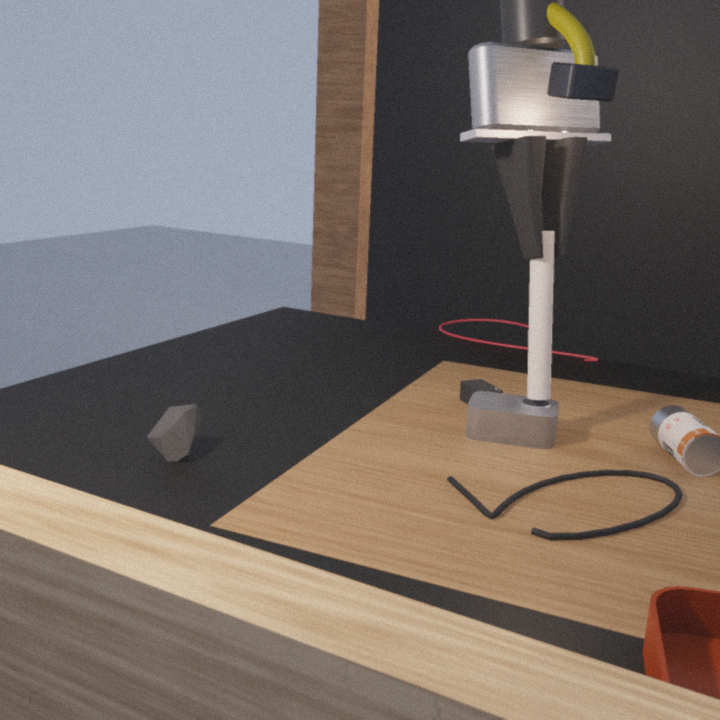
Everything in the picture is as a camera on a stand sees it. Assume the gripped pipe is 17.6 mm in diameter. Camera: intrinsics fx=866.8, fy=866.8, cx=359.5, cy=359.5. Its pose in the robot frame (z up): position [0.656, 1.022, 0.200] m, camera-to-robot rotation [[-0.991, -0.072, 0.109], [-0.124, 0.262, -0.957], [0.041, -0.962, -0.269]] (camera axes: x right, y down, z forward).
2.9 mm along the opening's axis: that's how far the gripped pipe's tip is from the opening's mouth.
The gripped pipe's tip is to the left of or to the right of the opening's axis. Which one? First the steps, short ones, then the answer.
Tip at (538, 398), opening at (535, 402)
Gap along the axis ≈ 2.9 mm
Pushed straight in, it lands at (538, 401)
Its miss has a component of 2.5 px right
Scale that way ≈ 1.32 px/mm
Offset = 2.5 / 1.32 = 1.9 mm
Answer: Right
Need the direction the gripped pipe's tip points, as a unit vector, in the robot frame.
[-0.06, 0.15, -0.99]
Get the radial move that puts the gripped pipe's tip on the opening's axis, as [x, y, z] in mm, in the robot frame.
[2.1, 2.4, 0.0]
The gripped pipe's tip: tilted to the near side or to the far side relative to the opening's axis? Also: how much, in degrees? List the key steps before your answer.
If it were straight, the gripped pipe would be seen about 73° from end-on
It's seen about 81° from end-on
Its top leans 81 - 73 = 8° to the far side, so its tip points to the near side
Answer: 8° to the near side
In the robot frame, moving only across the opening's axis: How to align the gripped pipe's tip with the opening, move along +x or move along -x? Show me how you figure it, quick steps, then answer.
Move right ≈ -1.9 mm, along [-1.00, 0.10, 0.00]
Move to the far side ≈ -2.6 mm, along [-0.10, -1.00, 0.00]
x: -1.9 × -1.0 + -2.6 × -0.1 = 2.2 mm
Answer: +x
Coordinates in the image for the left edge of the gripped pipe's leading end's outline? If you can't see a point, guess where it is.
(527, 397)
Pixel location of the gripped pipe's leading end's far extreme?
(539, 396)
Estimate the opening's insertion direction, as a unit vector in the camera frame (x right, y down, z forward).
[-0.04, 0.96, 0.27]
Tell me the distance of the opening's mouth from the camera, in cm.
68.6 cm
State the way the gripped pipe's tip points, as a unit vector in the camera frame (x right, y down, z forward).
[0.00, 0.99, 0.12]
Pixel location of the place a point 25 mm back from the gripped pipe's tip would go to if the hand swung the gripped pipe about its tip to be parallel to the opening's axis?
(541, 367)
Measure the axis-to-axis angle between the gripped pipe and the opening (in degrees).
9
